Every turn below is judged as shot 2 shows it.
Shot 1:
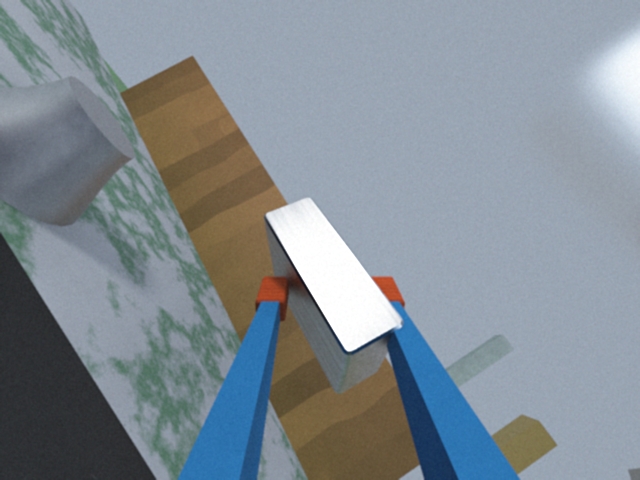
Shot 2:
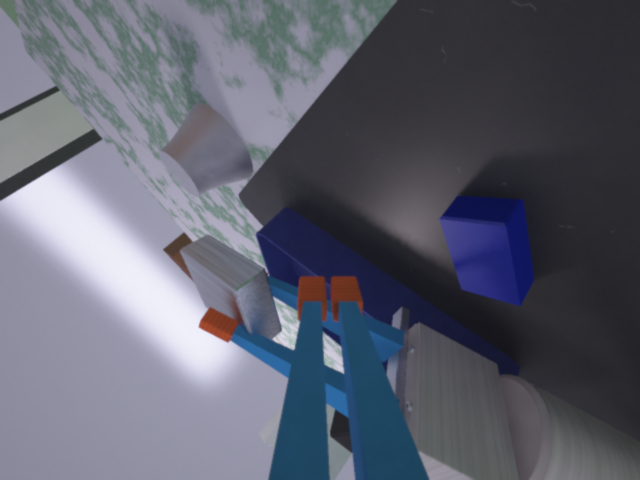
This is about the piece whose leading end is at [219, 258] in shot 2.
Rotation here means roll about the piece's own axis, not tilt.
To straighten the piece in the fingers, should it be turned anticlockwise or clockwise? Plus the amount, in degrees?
Anticlockwise, 28 degrees

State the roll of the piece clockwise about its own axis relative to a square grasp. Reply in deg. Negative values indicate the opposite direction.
28
